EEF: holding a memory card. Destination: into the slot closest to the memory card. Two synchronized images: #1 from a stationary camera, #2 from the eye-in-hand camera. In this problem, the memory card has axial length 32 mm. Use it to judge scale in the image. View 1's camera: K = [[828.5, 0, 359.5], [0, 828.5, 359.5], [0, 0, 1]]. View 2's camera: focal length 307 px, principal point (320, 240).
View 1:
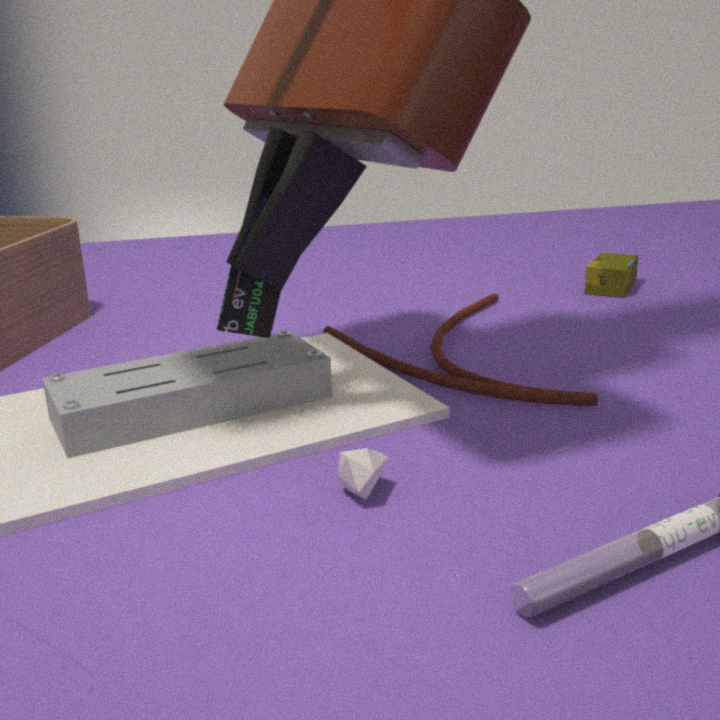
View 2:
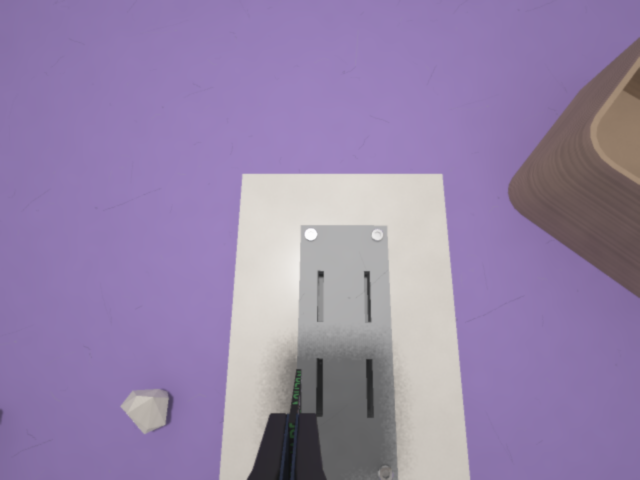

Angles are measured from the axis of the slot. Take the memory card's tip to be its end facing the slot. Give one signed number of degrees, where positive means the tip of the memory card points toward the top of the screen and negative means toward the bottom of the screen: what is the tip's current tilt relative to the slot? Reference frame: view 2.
18.8

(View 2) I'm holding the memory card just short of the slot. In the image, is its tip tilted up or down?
Up

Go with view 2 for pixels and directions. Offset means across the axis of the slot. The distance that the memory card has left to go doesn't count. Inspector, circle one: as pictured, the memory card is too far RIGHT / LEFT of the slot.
Left
